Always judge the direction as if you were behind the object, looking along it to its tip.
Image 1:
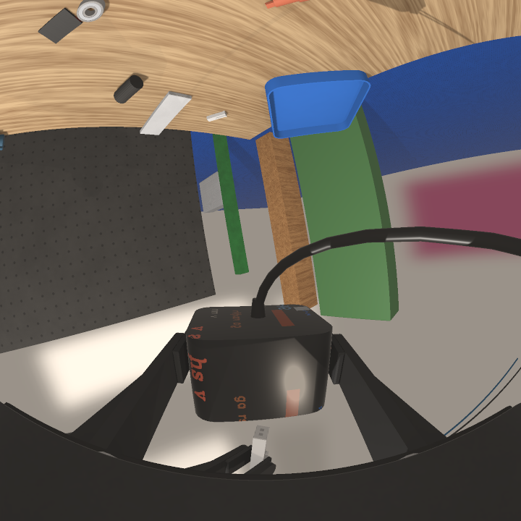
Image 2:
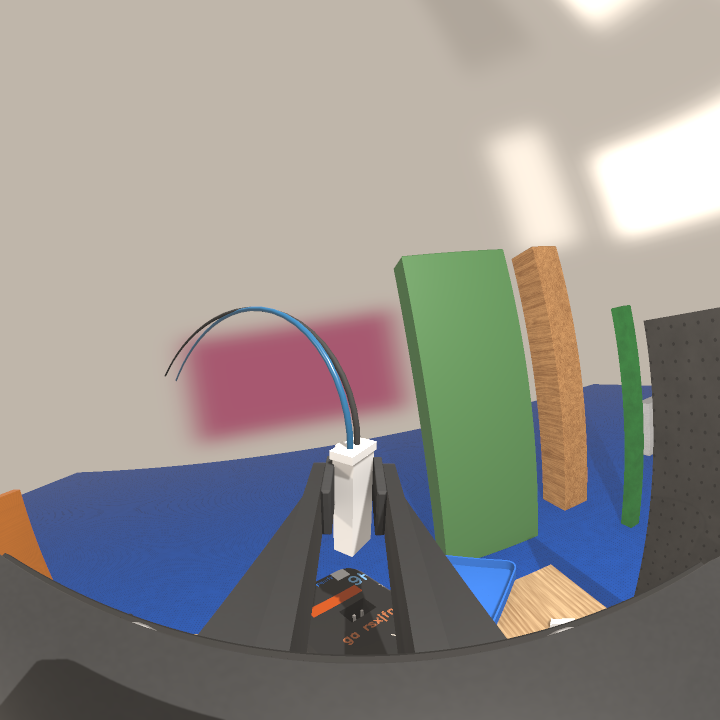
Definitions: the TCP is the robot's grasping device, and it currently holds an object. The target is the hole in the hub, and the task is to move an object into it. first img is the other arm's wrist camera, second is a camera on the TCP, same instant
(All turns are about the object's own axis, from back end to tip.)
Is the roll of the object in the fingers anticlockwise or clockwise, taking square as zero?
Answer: clockwise
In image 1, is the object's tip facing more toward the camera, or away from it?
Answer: toward
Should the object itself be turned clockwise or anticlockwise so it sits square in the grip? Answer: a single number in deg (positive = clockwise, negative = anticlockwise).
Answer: -31.9
